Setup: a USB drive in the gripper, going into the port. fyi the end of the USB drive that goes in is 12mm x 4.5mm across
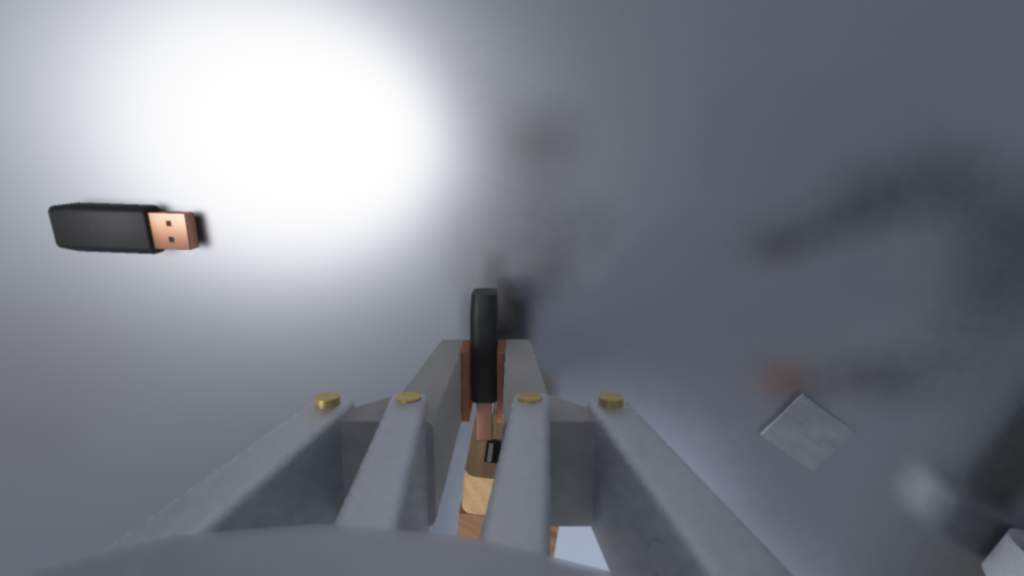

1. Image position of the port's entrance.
(493, 450)
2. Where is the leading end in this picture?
(485, 431)
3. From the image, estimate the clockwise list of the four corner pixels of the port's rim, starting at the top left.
(487, 438), (501, 439), (499, 463), (483, 462)
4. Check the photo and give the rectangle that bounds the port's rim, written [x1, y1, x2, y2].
[483, 438, 501, 463]
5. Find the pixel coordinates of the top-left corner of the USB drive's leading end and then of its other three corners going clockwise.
(479, 423), (493, 423), (492, 440), (476, 440)
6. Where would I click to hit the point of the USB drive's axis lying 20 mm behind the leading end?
(485, 368)
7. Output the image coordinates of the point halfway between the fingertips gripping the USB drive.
(485, 371)
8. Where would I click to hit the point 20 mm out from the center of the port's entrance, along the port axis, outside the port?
(499, 395)
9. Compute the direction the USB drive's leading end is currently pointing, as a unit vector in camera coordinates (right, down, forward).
[0.00, 0.99, 0.13]
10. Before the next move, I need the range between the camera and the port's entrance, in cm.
16.2 cm
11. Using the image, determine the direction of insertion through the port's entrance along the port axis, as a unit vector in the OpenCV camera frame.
[-0.10, 0.95, 0.29]
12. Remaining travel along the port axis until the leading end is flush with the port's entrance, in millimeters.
10 mm
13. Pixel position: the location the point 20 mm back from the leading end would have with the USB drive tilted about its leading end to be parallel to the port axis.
(491, 373)
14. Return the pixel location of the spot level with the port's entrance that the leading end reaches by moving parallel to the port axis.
(482, 459)
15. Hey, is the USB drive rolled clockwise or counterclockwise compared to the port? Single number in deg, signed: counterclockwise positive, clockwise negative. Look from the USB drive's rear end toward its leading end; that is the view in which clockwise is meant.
2
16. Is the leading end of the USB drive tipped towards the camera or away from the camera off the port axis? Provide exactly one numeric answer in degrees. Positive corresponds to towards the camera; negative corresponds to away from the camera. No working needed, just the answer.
9
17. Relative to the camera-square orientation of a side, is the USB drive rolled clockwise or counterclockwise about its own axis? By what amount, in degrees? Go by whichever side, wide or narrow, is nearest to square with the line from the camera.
3° clockwise
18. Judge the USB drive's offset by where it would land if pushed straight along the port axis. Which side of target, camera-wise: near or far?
Near.
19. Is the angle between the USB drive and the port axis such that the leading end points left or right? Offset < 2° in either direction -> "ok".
right
